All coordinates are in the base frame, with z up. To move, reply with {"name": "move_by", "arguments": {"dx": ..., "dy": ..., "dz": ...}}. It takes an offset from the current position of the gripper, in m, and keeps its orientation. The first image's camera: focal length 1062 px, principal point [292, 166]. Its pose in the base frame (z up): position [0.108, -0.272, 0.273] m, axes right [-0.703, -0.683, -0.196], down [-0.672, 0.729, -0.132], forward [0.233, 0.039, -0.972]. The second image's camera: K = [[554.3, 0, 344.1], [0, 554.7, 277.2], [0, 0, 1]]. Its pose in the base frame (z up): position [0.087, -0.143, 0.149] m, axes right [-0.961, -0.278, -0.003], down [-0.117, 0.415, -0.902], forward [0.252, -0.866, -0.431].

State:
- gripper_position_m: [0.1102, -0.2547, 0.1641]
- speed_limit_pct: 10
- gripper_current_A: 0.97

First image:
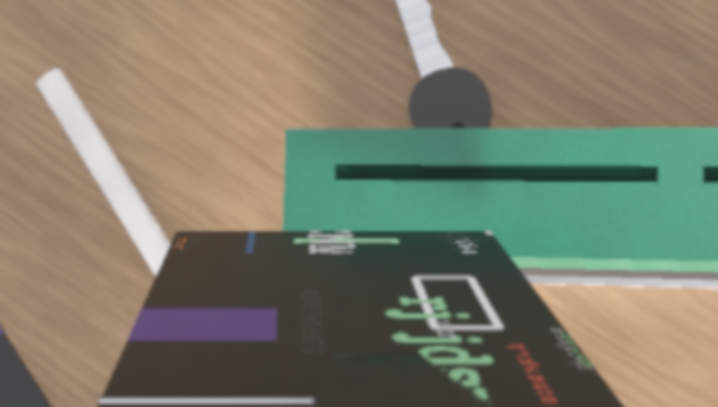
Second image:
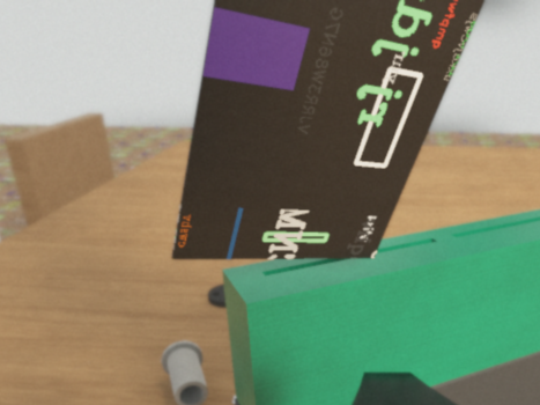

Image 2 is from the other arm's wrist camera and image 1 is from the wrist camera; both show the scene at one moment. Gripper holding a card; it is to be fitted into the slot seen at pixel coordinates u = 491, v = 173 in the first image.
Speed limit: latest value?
10%
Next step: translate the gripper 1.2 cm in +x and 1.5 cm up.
{"name": "move_by", "arguments": {"dx": 0.0120, "dy": 0.0000, "dz": 0.0150}}
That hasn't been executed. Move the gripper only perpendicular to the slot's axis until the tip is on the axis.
{"name": "move_by", "arguments": {"dx": -0.0117, "dy": -0.0265, "dz": 0.0000}}
